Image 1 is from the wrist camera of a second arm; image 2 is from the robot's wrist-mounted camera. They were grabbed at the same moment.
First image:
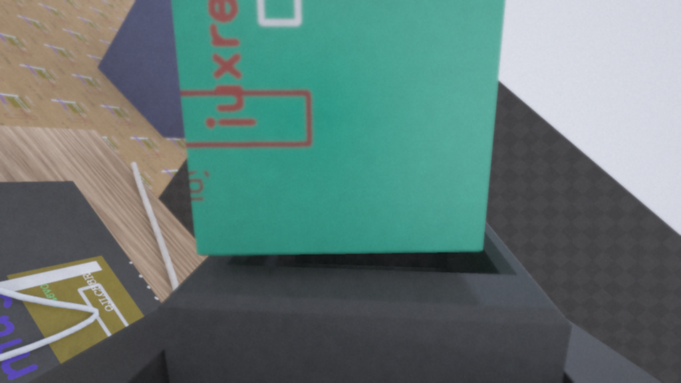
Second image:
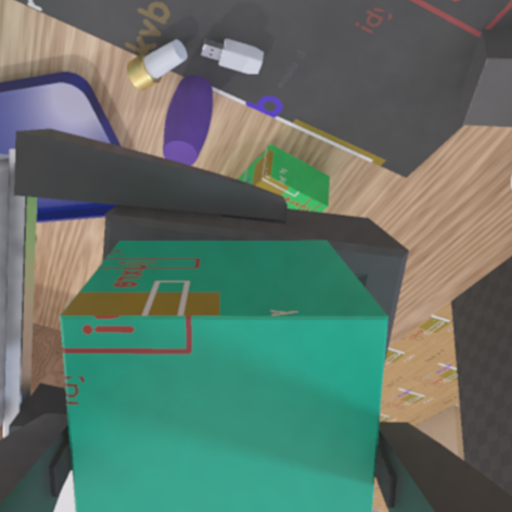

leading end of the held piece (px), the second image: (222, 337)
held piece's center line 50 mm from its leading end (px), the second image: (222, 421)
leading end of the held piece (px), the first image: (337, 212)
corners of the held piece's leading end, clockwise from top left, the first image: (253, 189), (417, 188), (482, 252), (197, 256)
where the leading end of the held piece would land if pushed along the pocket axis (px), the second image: (222, 331)

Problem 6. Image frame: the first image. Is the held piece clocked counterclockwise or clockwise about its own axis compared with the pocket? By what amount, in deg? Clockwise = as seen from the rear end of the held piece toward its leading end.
counterclockwise, 6.9°
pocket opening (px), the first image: (369, 220)

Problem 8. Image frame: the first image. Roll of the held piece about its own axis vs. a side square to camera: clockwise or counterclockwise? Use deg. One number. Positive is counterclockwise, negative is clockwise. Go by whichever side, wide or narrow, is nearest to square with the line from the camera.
1.2
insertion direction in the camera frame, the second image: [0.07, -0.28, 0.96]
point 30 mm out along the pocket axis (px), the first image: (370, 115)

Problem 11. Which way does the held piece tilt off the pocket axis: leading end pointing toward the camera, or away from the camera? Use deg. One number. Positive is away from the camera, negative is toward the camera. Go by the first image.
-1.6

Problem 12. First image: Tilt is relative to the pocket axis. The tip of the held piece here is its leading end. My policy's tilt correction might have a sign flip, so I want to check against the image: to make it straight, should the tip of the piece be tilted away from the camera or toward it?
The tip should be tilted away from the camera.
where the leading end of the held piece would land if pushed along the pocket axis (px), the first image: (338, 229)

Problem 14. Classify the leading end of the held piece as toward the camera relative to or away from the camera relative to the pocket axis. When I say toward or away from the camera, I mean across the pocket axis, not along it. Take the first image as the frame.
toward

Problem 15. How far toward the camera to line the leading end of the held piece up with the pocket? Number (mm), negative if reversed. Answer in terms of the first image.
-7.0
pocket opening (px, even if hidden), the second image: (244, 361)
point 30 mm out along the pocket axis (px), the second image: (244, 407)
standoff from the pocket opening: 4.7 mm

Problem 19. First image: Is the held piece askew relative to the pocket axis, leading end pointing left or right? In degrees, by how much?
left, 0.1°
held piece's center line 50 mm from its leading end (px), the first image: (336, 12)

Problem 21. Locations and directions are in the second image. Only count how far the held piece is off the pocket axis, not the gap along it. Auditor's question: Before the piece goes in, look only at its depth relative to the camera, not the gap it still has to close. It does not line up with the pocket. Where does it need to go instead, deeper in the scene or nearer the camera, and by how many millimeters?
Deeper in the scene, 9.1 mm
